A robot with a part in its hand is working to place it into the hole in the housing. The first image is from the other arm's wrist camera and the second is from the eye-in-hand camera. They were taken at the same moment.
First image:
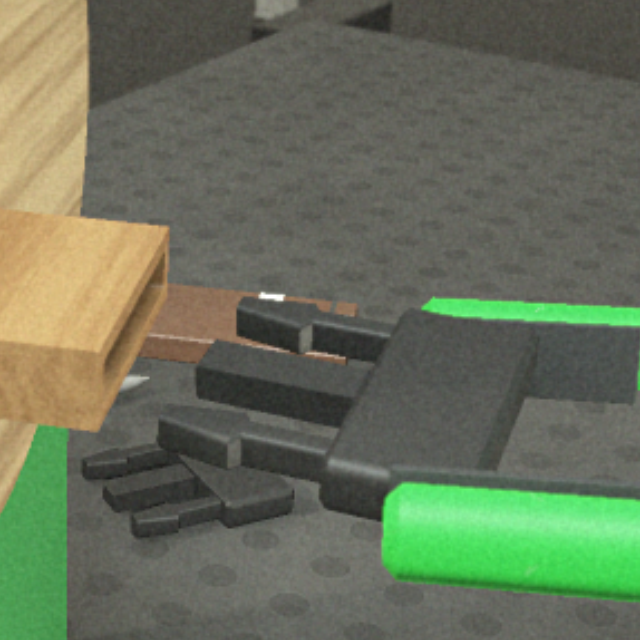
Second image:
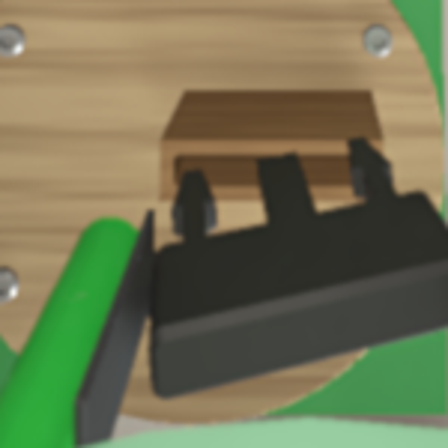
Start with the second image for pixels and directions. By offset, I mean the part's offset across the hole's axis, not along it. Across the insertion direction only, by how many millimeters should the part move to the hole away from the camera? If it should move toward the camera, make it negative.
+5.1 mm
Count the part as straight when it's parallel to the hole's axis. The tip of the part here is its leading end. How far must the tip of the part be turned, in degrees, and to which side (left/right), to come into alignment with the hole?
10 degrees, right
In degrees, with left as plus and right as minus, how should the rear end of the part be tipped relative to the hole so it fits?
+10°
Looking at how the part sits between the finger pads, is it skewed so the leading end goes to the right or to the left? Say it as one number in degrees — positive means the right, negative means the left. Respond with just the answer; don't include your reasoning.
-10
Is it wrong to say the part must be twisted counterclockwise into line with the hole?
Yes
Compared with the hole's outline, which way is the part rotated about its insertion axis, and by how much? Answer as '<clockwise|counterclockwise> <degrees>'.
counterclockwise 6
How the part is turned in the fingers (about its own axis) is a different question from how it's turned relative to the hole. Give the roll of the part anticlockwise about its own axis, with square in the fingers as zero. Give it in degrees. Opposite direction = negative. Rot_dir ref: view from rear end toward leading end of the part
+6
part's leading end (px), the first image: [204, 367]
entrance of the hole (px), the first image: [136, 322]
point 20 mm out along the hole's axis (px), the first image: [279, 339]
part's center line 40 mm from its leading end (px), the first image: [493, 427]
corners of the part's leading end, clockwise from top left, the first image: [244, 294], [244, 325], [158, 449], [158, 416]
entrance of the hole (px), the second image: [271, 170]
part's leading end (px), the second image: [277, 168]
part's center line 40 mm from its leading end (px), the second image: [319, 320]
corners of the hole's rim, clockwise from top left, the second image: [173, 153], [370, 153], [370, 187], [173, 187]
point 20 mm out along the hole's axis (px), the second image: [265, 228]
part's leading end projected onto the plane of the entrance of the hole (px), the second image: [279, 143]
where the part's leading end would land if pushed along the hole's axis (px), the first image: [132, 359]
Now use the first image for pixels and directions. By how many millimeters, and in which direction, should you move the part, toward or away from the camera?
0.9 mm toward the camera
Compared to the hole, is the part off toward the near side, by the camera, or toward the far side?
Toward the far side, 0.9 mm.
